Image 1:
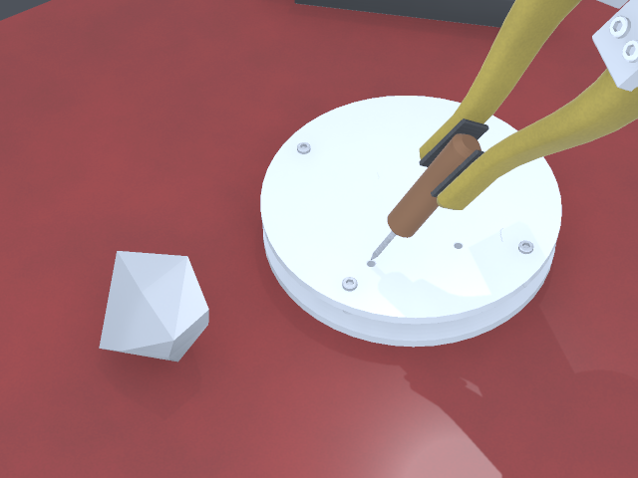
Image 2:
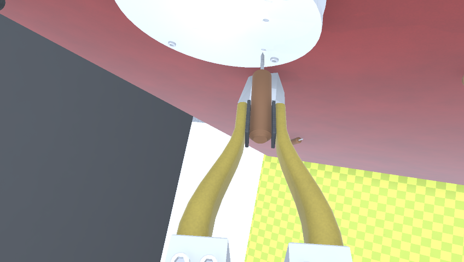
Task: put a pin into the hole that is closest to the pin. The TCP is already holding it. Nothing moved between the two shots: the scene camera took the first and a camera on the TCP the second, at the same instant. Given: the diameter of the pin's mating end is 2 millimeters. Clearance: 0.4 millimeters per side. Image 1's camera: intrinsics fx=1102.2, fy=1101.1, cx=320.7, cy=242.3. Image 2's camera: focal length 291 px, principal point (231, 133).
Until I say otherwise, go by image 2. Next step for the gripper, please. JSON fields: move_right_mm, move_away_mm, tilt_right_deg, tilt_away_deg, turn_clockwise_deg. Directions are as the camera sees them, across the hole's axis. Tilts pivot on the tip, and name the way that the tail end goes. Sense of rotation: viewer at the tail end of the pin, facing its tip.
{"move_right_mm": 0.2, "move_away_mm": 0.0, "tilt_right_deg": -6, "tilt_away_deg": 27, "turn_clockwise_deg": 0}
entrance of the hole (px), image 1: (371, 263)
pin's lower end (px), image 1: (371, 259)
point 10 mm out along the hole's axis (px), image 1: (371, 243)
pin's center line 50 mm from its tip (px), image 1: (451, 166)
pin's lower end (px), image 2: (262, 52)
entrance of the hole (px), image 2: (263, 50)
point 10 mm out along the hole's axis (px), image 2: (260, 66)
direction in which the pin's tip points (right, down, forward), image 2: [0.08, -0.80, 0.59]
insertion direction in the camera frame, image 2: [0.20, -0.97, 0.16]
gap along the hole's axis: 0.002 m
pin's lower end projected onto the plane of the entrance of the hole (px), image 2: (263, 50)
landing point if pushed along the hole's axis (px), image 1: (370, 262)
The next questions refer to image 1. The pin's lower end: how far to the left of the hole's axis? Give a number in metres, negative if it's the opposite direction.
0.000
